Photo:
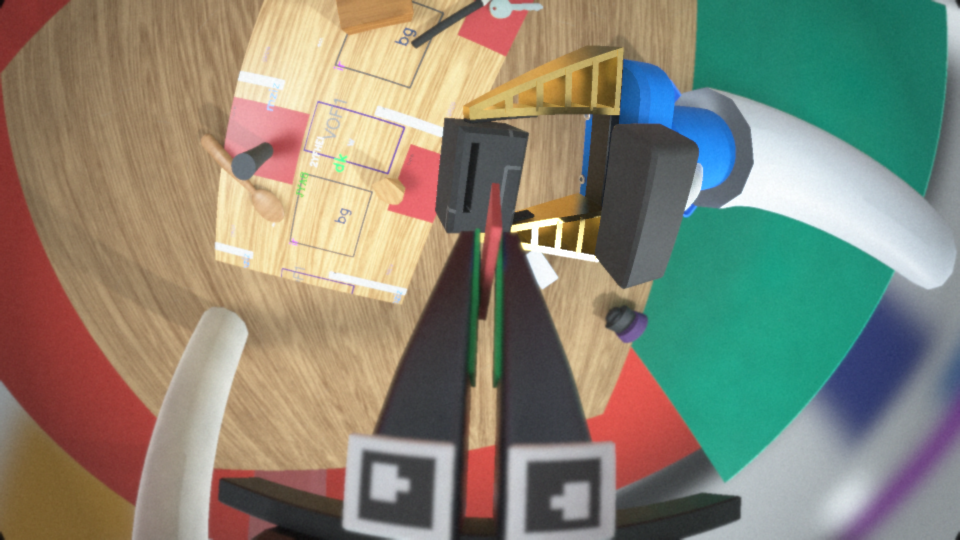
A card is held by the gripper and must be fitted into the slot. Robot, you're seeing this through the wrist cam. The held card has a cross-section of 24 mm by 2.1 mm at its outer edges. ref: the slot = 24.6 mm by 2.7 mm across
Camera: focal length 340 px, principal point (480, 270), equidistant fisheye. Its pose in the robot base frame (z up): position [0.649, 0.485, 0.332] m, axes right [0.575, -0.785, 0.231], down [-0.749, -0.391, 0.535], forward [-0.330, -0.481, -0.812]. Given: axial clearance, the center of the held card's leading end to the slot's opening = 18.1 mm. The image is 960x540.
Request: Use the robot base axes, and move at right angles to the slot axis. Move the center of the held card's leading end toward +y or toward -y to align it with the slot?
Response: +y
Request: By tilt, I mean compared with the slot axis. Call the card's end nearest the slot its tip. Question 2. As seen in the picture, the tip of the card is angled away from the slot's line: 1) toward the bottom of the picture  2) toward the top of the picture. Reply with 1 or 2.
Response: 1
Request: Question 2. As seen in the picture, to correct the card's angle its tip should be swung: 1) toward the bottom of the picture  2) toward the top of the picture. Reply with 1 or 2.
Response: 2
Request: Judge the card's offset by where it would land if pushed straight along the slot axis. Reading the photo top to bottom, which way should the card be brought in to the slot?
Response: Toward the top
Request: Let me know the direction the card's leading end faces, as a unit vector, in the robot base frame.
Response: [0.12, -0.24, -0.96]
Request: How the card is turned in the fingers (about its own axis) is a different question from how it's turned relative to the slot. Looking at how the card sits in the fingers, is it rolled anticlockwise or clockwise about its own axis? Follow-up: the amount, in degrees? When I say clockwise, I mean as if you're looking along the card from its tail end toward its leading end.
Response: clockwise, 6°
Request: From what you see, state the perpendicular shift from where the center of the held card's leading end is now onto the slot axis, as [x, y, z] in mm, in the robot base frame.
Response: [6.1, 4.8, 0.1]
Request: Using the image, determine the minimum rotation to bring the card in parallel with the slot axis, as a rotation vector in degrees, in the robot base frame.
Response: [18, 9, 0]
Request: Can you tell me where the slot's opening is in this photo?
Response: (471, 178)
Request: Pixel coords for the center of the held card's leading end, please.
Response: (490, 221)
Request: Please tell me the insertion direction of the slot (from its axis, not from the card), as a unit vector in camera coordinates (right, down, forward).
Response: [-0.31, -0.53, 0.79]
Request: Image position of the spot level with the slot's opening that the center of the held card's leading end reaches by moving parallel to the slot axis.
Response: (472, 199)
